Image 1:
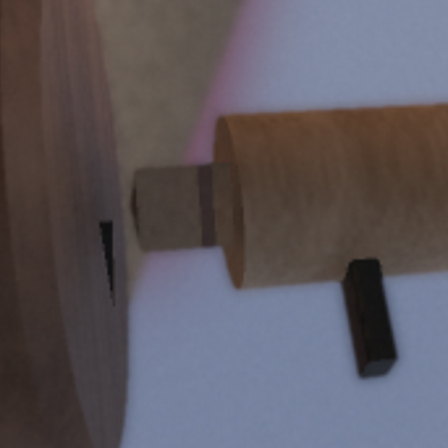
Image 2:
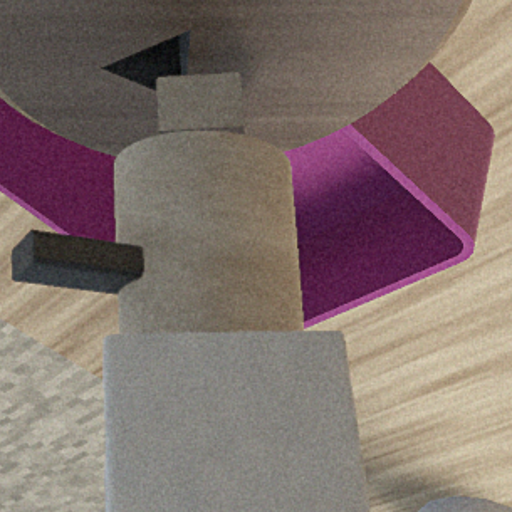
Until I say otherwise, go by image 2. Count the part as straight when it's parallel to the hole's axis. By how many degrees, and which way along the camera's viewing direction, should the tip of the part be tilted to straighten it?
12° away from the camera
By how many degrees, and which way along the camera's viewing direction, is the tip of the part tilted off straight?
12° toward the camera
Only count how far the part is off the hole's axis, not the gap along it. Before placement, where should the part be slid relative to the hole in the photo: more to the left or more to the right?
It should be slid more to the left.
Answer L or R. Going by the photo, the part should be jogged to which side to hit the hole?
L
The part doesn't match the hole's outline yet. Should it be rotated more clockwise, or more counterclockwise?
It should be rotated more counterclockwise.
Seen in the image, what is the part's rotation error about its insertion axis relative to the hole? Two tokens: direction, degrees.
clockwise 24
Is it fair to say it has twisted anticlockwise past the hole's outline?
No
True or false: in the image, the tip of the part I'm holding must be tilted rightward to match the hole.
False
